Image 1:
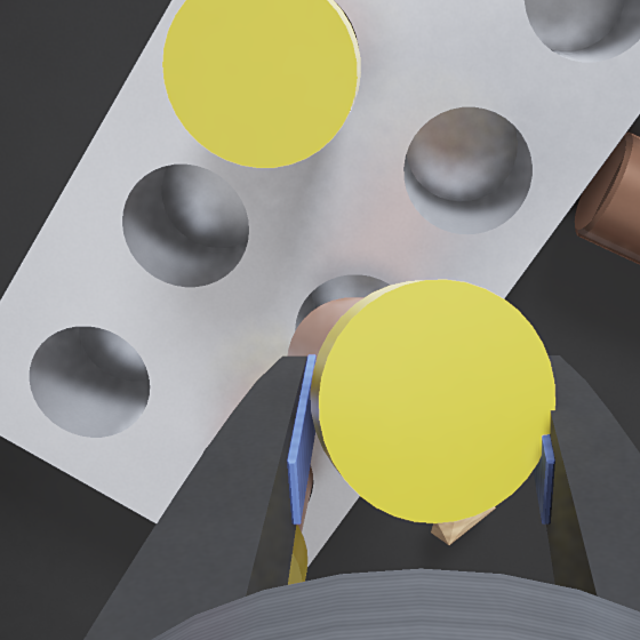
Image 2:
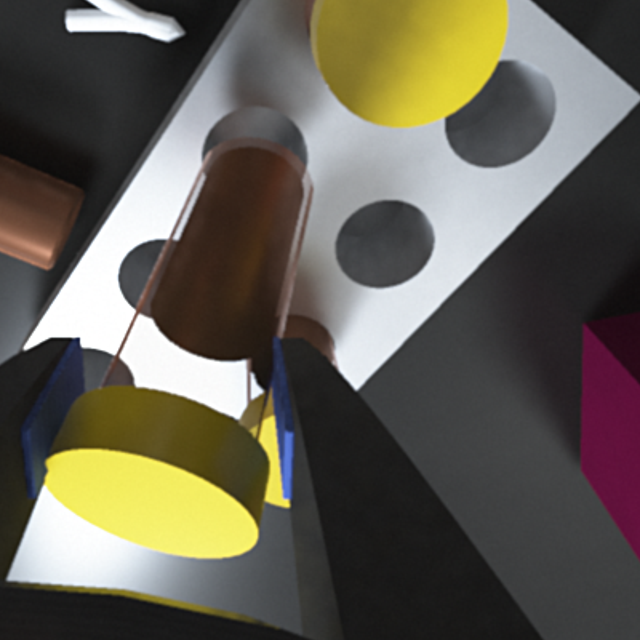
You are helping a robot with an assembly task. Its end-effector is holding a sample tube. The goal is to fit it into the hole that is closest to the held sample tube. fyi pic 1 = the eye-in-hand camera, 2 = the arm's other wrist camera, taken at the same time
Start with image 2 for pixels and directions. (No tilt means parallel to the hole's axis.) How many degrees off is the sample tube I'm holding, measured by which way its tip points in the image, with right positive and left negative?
14°
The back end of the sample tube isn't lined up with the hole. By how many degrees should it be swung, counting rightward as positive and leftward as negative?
+14°
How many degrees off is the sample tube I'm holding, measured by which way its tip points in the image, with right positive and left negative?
14°
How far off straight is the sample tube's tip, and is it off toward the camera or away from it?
16°, toward the camera
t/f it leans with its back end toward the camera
false
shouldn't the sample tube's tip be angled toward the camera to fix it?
no
